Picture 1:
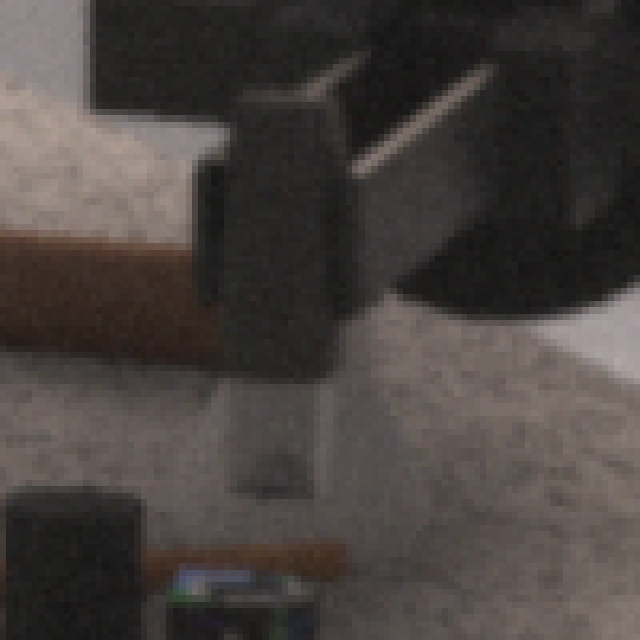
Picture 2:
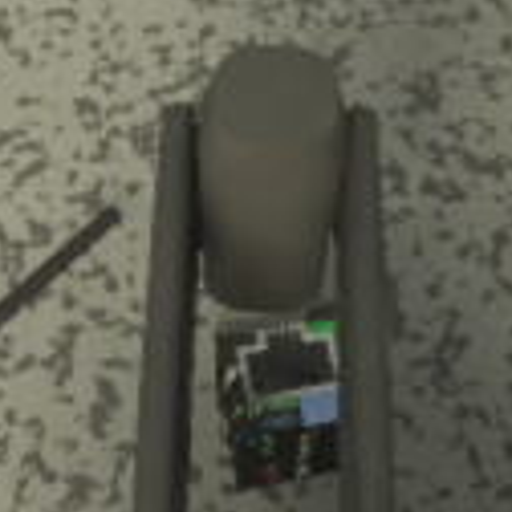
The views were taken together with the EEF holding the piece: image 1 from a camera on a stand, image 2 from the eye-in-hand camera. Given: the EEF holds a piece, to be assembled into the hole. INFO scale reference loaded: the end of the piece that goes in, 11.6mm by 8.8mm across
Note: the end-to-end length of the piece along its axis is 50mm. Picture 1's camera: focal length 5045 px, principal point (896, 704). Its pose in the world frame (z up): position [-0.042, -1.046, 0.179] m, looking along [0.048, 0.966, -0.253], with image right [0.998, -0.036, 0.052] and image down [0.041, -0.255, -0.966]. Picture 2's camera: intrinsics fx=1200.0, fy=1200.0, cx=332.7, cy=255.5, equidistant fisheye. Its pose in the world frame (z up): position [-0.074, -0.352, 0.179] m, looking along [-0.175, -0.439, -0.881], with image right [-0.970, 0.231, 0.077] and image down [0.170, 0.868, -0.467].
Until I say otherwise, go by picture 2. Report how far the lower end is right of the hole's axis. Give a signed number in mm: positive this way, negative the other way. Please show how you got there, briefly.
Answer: Lower end at (259, 311), hole at (290, 367)
Gap along the axis ≈ 13.7 mm
Pushed straight in, it lands at (257, 353)
Its miss has a component of 34.3 px left
Scale that way ≈ 7.19 px/mm
Offset = 34.3 / 7.19 = 4.8 mm
Answer: -4.8
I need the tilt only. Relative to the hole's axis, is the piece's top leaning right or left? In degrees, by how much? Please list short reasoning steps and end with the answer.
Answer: Lower end at (259, 311)
50 mm back along its center line: (275, 94)
If it were straight, that would be at (272, 81)
The difference has a component of 4.5 px right
At about 10.81 px/mm, that's 4.5 / 10.81 = 0.4 mm
Its top leans asin(0.4 / 50) = 0° that way
Answer: 0 degrees
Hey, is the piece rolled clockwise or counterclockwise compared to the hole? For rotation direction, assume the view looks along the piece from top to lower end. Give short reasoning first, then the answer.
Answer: Across its lower end, its midline runs from (214, 310) to (304, 312)
Matched to the hole, that would run from (215, 319) to (303, 303)
So it's rolled about 13° clockwise
Answer: clockwise
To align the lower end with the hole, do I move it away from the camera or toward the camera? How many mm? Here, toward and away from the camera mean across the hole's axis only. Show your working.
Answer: Picture 2: lower end at (259, 311), hole at (290, 367)
Picture 1: lower end at (277, 491), hole at (245, 589)
Let g be the gap along the axis, d the offset away from picture 2's camera, and s the offset to the right in picture 2
s ≈ -4.8 mm
In picture 2 it looks 6.7 mm out along the axis: 0.39 g + 0.92 d + 0.03 s = 6.7
In picture 1 it looks 12.6 mm out along the axis: 0.97 g - 0.22 d + 0.09 s = 12.6
Solving: g = 13.8 mm, d = 1.6 mm
Answer: 1.6 mm toward
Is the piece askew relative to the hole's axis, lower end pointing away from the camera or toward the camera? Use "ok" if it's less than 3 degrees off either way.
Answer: ok
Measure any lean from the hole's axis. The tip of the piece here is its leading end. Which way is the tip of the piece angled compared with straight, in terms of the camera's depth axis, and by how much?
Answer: Away from the camera, 2°
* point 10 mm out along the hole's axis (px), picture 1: (247, 513)
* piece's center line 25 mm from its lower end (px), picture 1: (282, 296)
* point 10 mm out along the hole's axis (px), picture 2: (294, 338)
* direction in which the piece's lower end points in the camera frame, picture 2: [-0.08, 0.44, 0.89]
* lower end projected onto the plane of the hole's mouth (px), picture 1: (275, 595)
